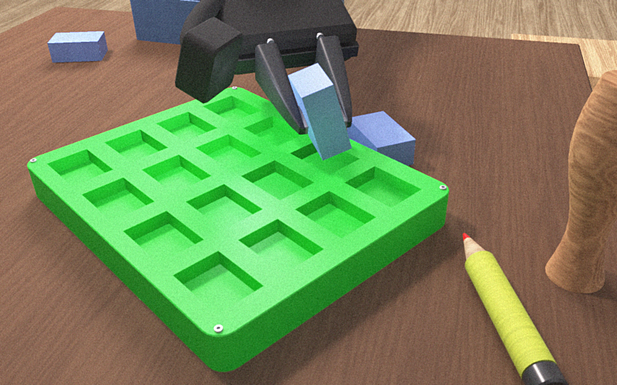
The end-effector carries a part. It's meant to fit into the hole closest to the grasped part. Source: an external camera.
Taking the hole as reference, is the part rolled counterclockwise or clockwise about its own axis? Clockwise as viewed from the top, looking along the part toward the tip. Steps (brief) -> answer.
Across its tip, its midline runs from (315,148) to (344,136)
Matched to the hole, that would run from (319,151) to (340,133)
So it's rolled about 26° clockwise
=> clockwise

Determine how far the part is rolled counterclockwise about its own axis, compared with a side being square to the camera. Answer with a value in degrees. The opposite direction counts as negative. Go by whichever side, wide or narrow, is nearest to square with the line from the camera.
8

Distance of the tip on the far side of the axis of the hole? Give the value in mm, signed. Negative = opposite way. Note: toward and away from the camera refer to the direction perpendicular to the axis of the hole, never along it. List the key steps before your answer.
Tip at (329,142), hole at (324,156)
Gap along the axis ≈ 8.3 mm
Pushed straight in, it lands at (329,153)
Its miss has a component of 2.3 px away from the camera
Scale that way ≈ 0.78 px/mm
Offset = 2.3 / 0.78 = 2.9 mm
=> 2.9

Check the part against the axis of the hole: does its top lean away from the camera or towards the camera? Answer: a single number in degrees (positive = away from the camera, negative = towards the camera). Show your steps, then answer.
If it were straight, the part would be seen about 61° from end-on
It's seen about 53° from end-on
Its top leans 61 - 53 = 8° towards the camera, so its tip points away from the camera
=> -8

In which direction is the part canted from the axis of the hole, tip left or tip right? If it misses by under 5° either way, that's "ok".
right

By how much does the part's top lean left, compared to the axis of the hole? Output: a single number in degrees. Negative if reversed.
14

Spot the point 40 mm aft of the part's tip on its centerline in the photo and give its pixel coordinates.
(313,90)

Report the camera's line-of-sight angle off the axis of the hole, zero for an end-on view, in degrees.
60°

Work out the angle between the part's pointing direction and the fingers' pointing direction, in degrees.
77°

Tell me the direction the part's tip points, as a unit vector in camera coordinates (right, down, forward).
[0.27, 0.71, 0.65]
